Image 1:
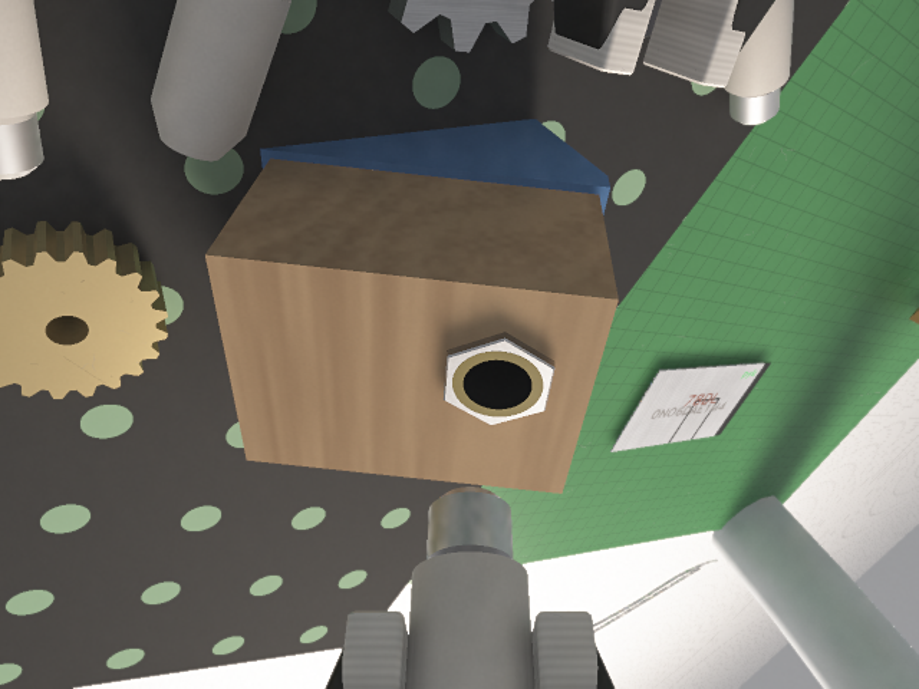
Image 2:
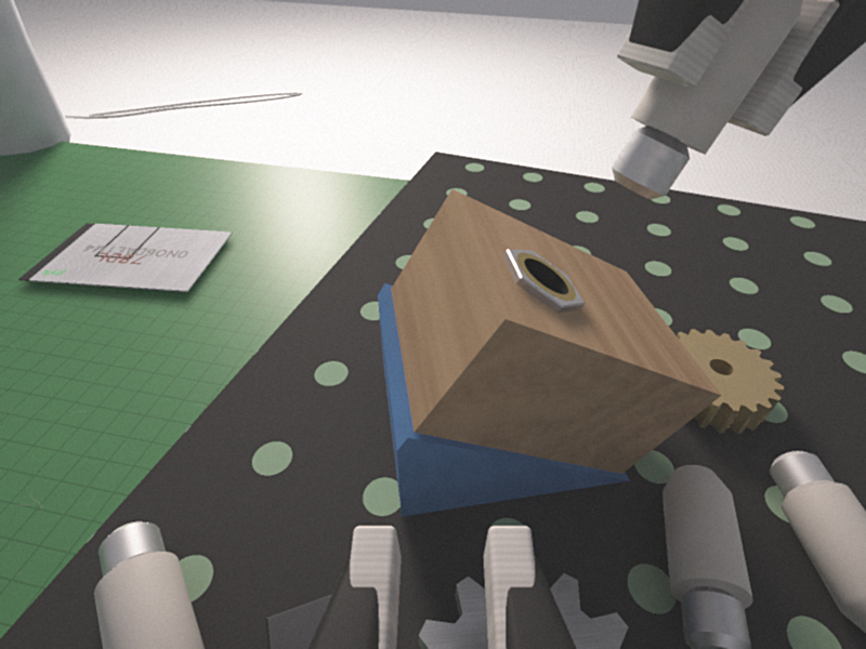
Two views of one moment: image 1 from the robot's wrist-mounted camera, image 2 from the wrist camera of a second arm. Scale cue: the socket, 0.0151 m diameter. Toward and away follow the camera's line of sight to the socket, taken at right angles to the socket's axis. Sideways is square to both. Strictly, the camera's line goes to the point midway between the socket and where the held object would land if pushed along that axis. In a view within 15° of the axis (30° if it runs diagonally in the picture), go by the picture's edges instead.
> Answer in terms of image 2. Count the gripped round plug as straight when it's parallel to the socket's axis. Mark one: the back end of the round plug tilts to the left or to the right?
left
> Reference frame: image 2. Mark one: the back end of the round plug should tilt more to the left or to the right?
right
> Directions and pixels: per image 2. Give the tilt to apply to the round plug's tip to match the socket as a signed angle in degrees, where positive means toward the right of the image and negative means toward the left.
-8°
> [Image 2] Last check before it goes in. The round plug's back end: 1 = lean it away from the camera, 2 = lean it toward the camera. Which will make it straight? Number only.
2
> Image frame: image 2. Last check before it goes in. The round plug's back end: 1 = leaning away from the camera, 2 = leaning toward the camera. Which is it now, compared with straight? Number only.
1
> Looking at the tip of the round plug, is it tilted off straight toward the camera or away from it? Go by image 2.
Toward
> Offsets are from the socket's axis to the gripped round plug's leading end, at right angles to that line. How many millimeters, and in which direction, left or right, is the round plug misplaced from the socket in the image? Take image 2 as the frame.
3.0 mm, right
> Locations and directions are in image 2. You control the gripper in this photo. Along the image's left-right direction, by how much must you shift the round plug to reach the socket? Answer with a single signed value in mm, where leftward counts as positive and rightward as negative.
+3.0 mm
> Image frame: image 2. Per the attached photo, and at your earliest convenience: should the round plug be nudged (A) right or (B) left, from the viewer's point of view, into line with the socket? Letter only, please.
B
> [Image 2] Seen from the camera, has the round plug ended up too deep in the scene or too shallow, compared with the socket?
Too deep
